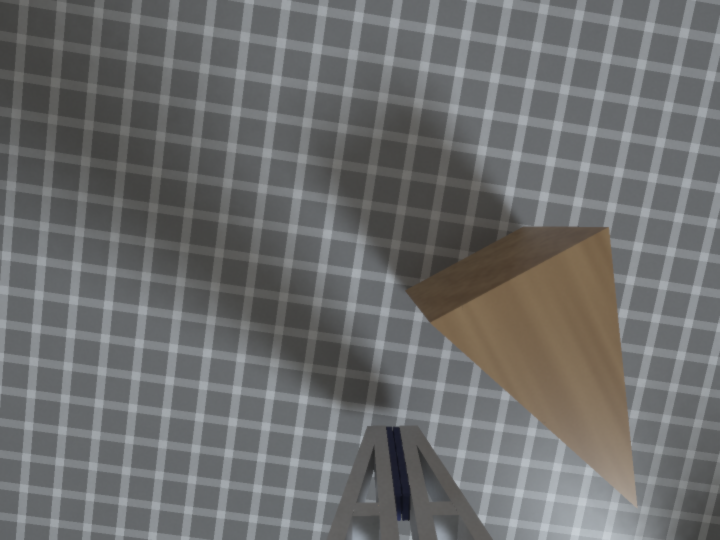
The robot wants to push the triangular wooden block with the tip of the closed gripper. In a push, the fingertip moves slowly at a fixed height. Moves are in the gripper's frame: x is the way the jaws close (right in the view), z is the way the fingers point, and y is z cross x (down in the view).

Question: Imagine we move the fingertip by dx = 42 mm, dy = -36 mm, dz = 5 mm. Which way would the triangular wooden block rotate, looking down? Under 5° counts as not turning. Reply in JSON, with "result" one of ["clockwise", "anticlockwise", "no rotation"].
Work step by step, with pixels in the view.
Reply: The push goes from [392, 437] to [552, 304].
In the view, it goes mostly right.
The center of mass is at [519, 330]. Projected to the push's height, it's at [501, 319].
The push's line passes below the center of mass.
Pushing right, below the center of mass, turns it counterclockwise.
Answer: {"result": "anticlockwise"}
